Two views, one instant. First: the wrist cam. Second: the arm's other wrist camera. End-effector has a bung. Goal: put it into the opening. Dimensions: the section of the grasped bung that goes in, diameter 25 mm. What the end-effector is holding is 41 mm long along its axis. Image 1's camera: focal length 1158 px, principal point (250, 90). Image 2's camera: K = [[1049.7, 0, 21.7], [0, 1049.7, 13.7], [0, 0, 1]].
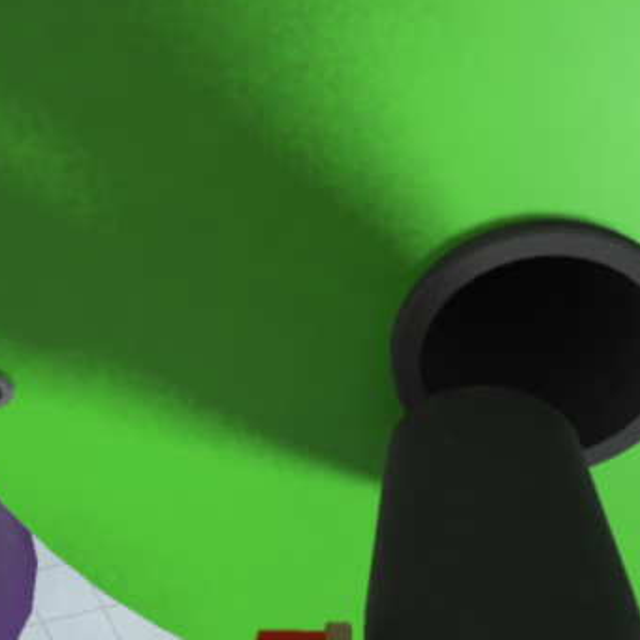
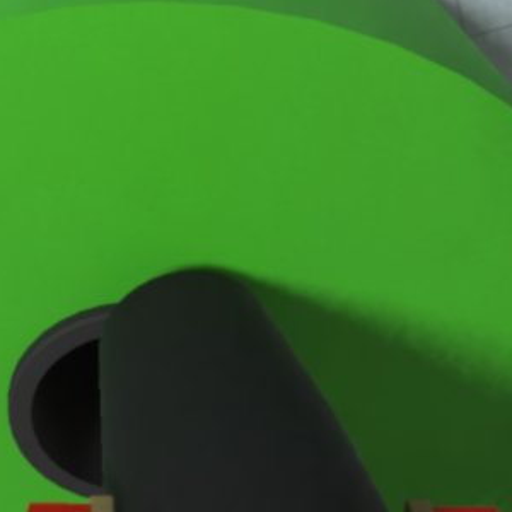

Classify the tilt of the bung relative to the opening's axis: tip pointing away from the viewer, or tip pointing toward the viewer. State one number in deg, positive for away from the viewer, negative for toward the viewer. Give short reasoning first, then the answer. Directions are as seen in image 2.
Tip at (185, 345)
20 mm back along its center line: (225, 470)
If it were straight, that would be at (209, 481)
The difference has a component of 8.3 px toward the viewer
At about 7.34 px/mm, that's 8.3 / 7.34 = 1.1 mm
Its tail end leans asin(1.1 / 20) = 3° that way, so its tip points away from the viewer
Answer: 3
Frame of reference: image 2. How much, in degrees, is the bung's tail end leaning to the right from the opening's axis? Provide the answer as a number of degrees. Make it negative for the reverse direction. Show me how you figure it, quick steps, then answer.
Tip at (185, 345)
20 mm back along its center line: (225, 470)
If it were straight, that would be at (209, 481)
The difference has a component of 17.2 px to the right
At about 10.01 px/mm, that's 17.2 / 10.01 = 1.7 mm
Its tail end leans asin(1.7 / 20) = 5° that way, so its tip points to the left
Answer: 5
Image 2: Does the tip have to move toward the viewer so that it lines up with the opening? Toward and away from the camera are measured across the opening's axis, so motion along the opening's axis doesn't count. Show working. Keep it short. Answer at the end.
Image 2: tip at (185, 345), opening at (134, 414)
Image 1: tip at (482, 459), opening at (543, 361)
Let g be the gap along the axis, d the offset away from image 2's camera, and s the offset to the right in image 2
s ≈ 7.3 mm
In image 2 it looks -7.2 mm out along the axis: 0.7 g + 0.71 d - 0.03 s = -7.2
In image 1 it looks 8.0 mm out along the axis: 0.62 g - 0.77 d - 0.16 s = 8.0
Solving: g = 1.2 mm, d = -11.0 mm
Answer: no
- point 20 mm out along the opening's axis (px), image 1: (590, 500)
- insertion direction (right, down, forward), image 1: [0.02, -0.40, 0.92]
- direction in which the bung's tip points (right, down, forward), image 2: [-0.05, -0.33, 0.94]
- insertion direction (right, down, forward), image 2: [0.02, -0.40, 0.92]
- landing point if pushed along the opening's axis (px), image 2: (184, 338)
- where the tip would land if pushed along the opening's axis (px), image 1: (481, 452)
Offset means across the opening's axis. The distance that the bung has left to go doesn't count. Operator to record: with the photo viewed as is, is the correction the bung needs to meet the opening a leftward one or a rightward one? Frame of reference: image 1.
Rightward
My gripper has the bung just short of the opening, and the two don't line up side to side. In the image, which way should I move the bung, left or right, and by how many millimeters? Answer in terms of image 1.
Right, 8.9 mm
